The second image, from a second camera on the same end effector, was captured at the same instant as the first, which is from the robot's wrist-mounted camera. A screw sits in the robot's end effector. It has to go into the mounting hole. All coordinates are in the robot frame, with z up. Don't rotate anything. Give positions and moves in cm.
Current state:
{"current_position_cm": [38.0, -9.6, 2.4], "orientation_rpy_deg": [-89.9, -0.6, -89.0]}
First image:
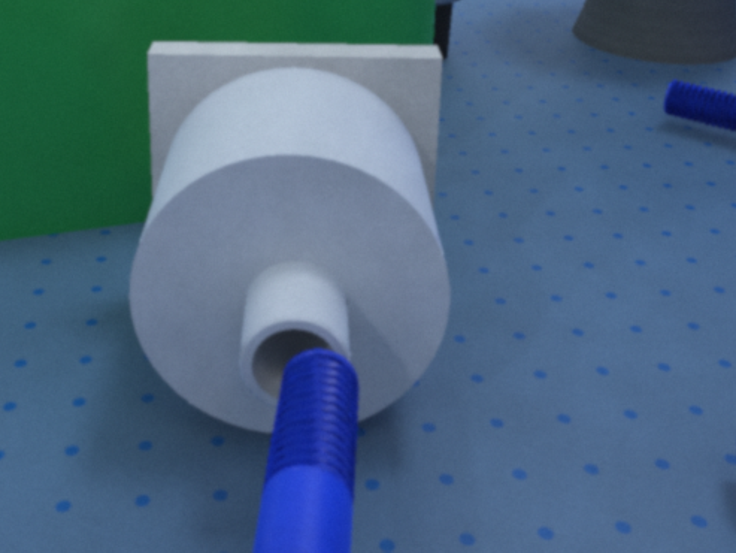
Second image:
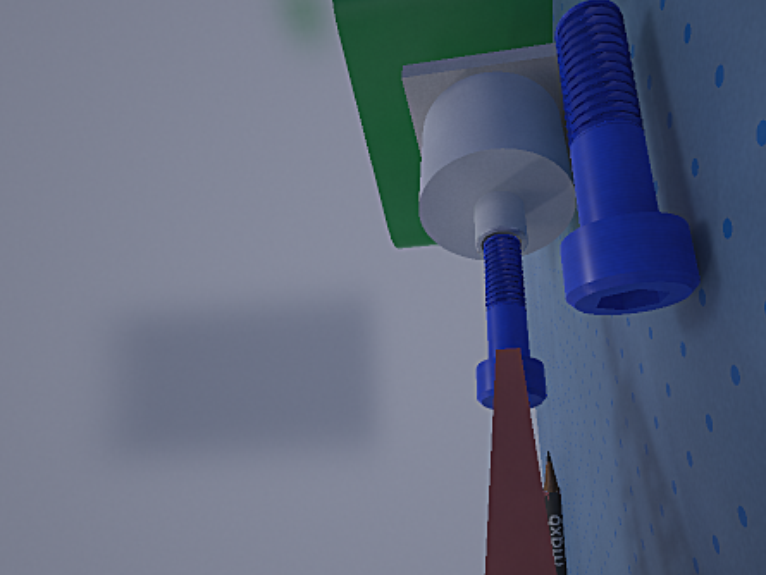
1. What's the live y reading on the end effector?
-9.6
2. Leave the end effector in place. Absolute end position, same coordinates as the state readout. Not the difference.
[38.0, -9.6, 2.4]
